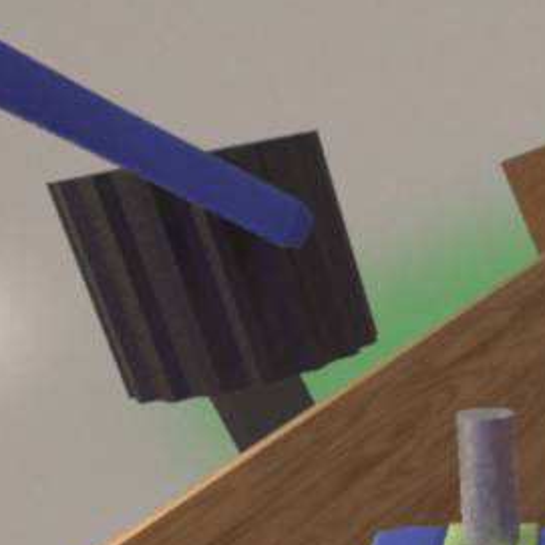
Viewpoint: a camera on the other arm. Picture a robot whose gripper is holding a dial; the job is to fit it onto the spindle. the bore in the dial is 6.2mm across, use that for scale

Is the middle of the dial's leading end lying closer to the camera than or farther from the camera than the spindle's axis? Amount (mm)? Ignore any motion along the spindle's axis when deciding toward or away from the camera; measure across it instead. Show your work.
Leading end at (257, 365), spindle at (485, 413)
Gap along the axis ≈ 3.0 mm
Pushed straight on, it lands at (260, 392)
Its miss has a component of 28.6 px farther from the camera
Scale that way ≈ 1.75 px/mm
Offset = 28.6 / 1.75 = 16.3 mm
Answer: 16.3 mm farther
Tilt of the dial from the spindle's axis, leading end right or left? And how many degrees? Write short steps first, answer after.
Leading end at (257, 365)
10 mm back along its center line: (226, 273)
If it were straight, that would be at (247, 271)
The difference has a component of 21.0 px left
At about 10.0 px/mm, that's 21.0 / 10.0 = 2.1 mm
Its rear end leans asin(2.1 / 10) = 12° that way, so its leading end points right
Answer: 12° right
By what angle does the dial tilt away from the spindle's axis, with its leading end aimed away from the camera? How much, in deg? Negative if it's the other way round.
+1
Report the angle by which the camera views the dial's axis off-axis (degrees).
81
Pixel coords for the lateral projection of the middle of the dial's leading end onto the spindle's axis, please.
(484, 384)
